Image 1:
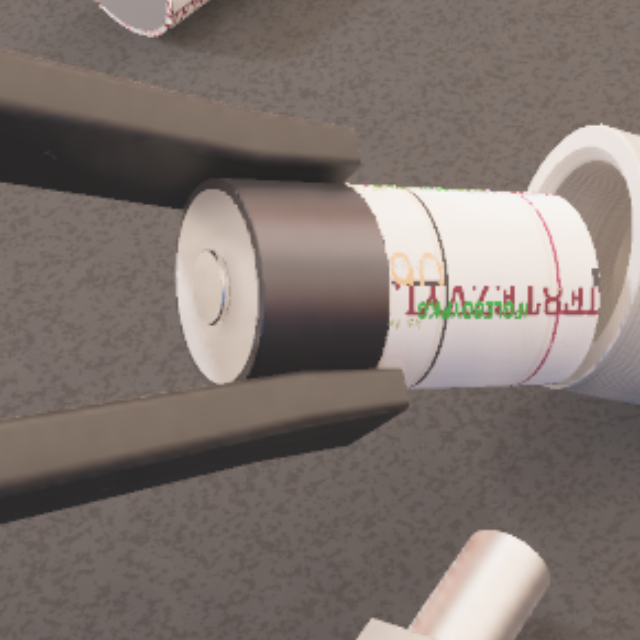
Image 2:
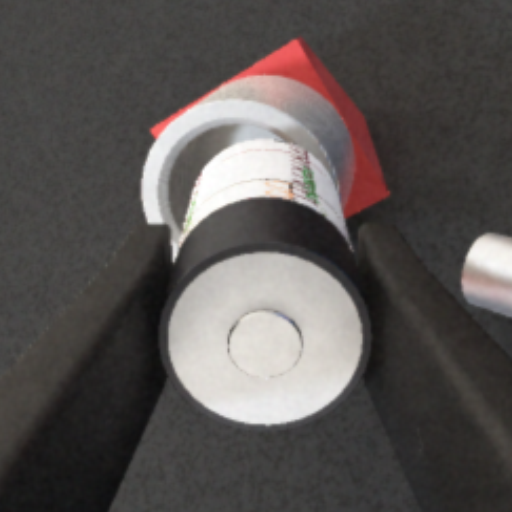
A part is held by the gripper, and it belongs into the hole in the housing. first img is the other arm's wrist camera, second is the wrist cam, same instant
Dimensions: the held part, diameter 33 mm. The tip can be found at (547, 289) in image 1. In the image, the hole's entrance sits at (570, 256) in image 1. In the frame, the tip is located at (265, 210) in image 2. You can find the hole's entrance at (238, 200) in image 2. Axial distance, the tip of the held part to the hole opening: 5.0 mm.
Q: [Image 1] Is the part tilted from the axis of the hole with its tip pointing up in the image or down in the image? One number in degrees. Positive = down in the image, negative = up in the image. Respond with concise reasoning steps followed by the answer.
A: Tip at (547, 289)
50 mm back along its center line: (281, 287)
If it were straight, that would be at (277, 226)
The difference has a component of 58.1 px down in the image
At about 6.37 px/mm, that's 58.1 / 6.37 = 9.1 mm
Its back end leans asin(9.1 / 50) = 10° that way, so its tip points up in the image
Answer: -10
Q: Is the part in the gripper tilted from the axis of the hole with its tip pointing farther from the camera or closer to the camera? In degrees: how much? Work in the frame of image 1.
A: 5° farther
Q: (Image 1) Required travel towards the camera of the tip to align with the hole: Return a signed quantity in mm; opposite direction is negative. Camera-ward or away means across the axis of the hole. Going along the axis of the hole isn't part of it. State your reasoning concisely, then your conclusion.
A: Image 1: tip at (547, 289), hole at (570, 256)
Image 2: tip at (265, 210), hole at (238, 200)
Let g be the gap along the axis, d the offset away from image 1's camera, and s the offset downward in image 1
s ≈ 6.5 mm
In image 1 it looks 2.7 mm out along the axis: 0.87 g + 0.5 d - 0.01 s = 2.7
In image 2 it looks -1.9 mm out along the axis: 0.38 g + 0.91 d - 0.14 s = -1.9
Solving: g = 5.0 mm, d = -3.2 mm
Answer: -3.2
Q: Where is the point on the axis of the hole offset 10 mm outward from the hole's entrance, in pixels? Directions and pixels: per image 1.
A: (522, 244)
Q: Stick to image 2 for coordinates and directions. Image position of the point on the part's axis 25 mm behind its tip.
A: (265, 252)
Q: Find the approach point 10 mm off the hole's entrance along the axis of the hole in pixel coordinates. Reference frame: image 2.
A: (228, 214)
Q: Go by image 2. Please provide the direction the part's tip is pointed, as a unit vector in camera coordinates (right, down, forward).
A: [0.00, -0.34, 0.94]
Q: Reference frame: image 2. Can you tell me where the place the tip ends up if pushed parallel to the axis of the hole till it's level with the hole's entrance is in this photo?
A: (269, 203)
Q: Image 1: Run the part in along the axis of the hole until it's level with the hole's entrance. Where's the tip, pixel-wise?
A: (571, 295)
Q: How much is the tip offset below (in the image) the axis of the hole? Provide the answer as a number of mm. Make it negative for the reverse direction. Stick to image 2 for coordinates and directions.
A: 0.2
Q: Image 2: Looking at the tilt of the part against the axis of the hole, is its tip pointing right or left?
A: Left
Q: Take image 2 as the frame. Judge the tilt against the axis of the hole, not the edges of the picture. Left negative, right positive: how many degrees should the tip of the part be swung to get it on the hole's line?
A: 11°
